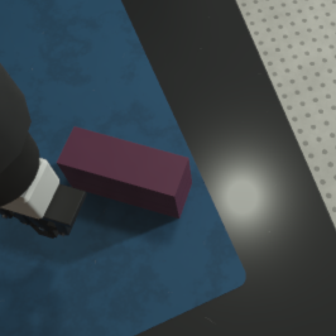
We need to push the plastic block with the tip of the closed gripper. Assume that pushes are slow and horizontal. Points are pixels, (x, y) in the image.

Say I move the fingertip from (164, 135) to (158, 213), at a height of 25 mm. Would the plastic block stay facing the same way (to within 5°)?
No.
